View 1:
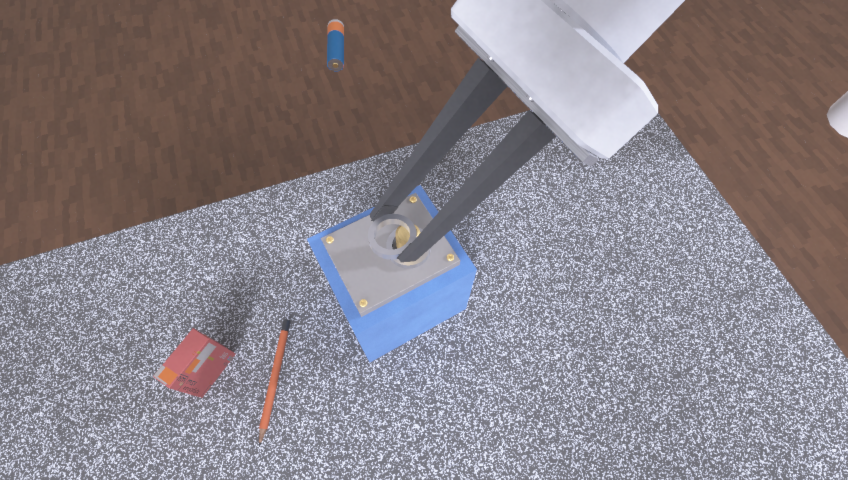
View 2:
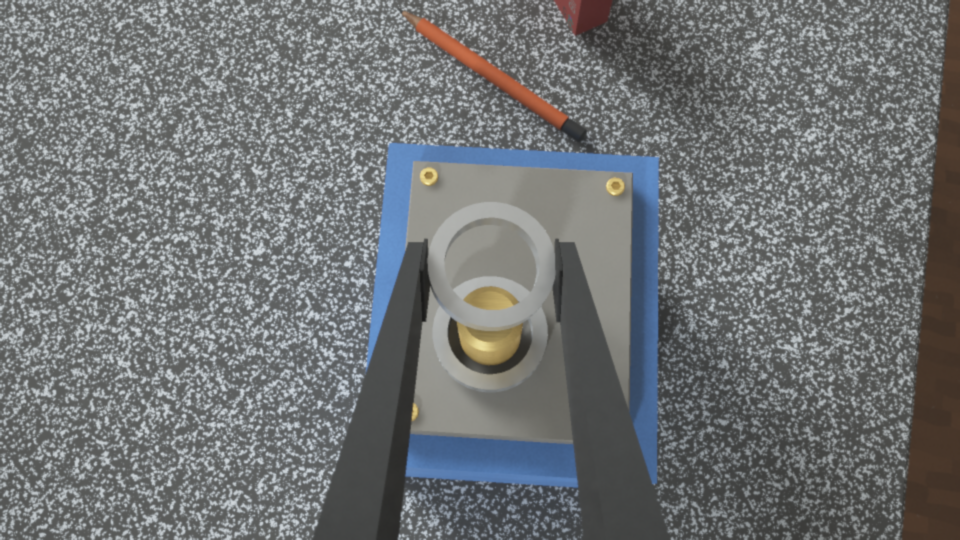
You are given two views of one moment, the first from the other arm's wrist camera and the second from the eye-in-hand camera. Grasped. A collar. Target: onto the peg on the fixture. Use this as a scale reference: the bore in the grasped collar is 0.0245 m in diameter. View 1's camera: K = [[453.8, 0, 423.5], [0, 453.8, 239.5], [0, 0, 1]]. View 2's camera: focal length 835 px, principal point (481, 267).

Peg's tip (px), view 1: (407, 232)
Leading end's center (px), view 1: (392, 238)
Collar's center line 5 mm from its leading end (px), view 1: (392, 235)
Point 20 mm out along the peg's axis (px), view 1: (406, 218)
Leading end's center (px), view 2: (490, 269)
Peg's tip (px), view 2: (489, 316)
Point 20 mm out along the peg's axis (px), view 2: (489, 298)
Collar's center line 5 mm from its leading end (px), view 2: (491, 264)
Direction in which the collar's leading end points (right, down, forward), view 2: [-0.06, 0.24, 0.97]
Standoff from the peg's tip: 3.3 mm
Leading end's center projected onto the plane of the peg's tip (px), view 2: (490, 272)
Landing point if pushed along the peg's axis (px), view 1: (393, 240)
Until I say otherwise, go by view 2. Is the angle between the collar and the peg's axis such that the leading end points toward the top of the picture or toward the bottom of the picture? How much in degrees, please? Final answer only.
2° up
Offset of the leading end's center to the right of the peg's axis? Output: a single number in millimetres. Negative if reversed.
+0.1
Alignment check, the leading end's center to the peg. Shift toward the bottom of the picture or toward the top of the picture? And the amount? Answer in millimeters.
12.1 mm down
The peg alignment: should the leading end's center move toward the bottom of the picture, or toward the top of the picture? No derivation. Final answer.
Down
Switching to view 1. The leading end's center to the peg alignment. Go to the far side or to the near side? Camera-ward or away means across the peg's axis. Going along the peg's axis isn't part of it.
Far side
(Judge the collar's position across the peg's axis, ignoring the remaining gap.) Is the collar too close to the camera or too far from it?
Too close
